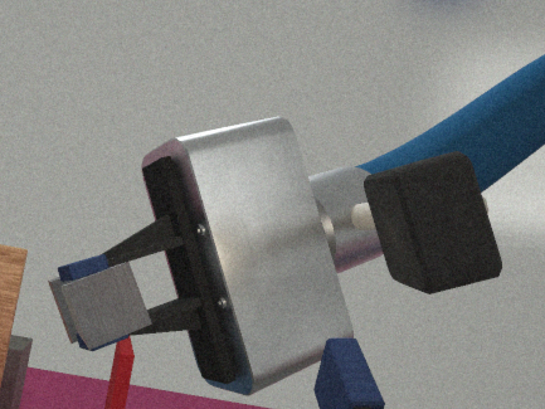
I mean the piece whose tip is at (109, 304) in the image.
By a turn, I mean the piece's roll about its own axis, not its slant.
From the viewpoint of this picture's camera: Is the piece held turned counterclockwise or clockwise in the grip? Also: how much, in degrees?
counterclockwise, 4.2 degrees

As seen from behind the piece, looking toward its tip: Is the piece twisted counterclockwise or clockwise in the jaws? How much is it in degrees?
clockwise, 4.2 degrees

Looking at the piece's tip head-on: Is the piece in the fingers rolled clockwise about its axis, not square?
no

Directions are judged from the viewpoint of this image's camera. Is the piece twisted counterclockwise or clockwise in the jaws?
counterclockwise
